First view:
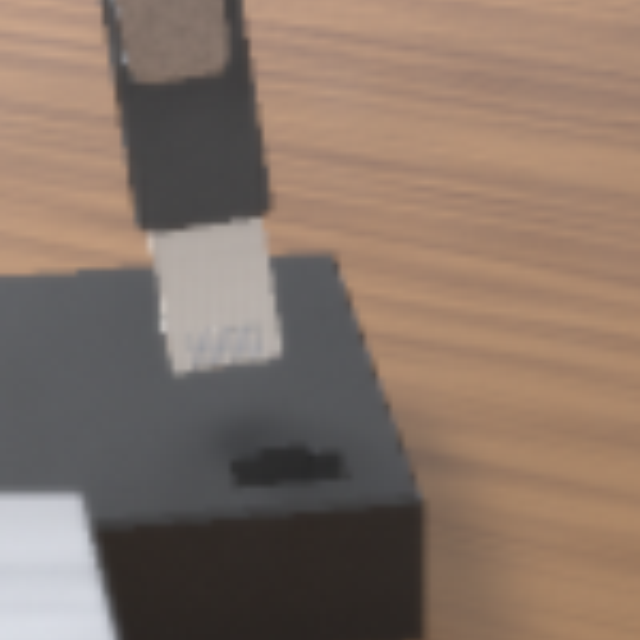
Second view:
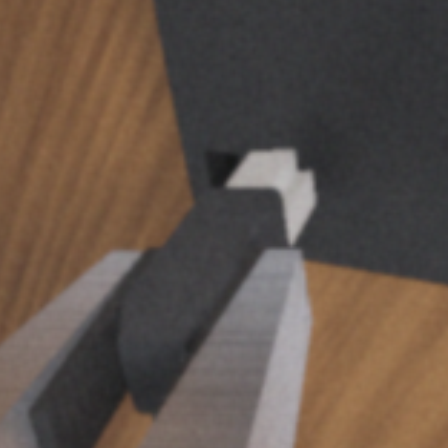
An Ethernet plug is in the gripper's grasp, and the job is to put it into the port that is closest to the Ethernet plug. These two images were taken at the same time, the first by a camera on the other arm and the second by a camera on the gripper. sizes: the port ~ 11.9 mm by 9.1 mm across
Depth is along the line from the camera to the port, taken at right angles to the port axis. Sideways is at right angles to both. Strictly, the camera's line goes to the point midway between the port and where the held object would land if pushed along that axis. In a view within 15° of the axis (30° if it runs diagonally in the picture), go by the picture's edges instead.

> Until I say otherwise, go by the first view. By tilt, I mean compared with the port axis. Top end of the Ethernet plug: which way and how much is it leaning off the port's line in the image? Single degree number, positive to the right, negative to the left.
-6°
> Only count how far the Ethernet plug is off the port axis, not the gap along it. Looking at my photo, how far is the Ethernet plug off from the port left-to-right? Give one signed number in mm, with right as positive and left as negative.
-6.1 mm
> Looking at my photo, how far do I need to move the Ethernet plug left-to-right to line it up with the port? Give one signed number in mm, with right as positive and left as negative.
+6.1 mm
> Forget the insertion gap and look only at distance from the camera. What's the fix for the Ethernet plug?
Move it toward the camera.
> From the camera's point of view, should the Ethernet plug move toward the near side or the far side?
Toward the near side.
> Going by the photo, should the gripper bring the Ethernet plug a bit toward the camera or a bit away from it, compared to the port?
A bit toward the camera, 14.3 mm.
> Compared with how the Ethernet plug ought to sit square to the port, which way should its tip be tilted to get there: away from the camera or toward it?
Away from the camera
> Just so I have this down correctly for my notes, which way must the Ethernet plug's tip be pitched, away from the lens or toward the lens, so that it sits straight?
Away
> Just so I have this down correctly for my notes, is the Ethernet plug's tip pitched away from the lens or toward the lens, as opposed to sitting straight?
Toward
